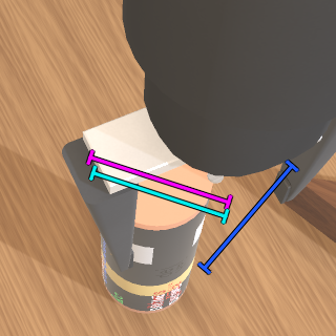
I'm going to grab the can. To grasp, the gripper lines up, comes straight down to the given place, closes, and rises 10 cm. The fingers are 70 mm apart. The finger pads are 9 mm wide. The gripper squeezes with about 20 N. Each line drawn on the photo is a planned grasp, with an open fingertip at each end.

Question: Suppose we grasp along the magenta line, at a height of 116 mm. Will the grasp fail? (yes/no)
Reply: no
